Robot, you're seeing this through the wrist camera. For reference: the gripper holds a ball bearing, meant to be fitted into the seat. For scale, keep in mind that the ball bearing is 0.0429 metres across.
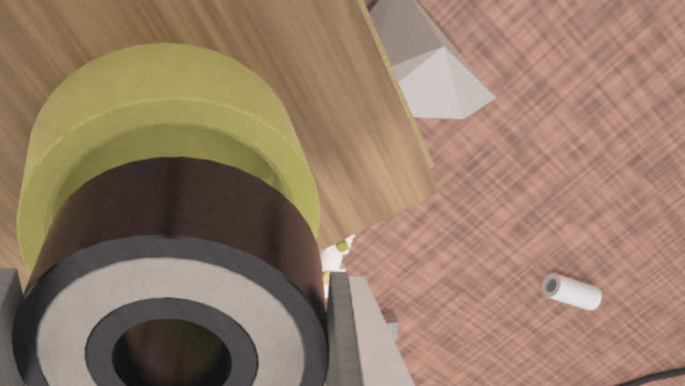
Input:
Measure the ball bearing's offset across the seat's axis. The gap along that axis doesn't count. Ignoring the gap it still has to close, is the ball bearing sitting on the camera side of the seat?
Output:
Yes

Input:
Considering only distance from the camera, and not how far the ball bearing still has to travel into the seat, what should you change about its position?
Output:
Move it farther from the camera

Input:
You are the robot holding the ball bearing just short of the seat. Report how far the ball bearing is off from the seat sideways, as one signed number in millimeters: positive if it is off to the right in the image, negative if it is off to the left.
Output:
+0.9 mm

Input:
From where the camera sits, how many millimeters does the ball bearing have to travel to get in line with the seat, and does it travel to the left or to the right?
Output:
0.9 mm, to the left

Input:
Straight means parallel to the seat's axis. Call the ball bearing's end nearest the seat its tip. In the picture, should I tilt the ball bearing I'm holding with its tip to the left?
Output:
Yes
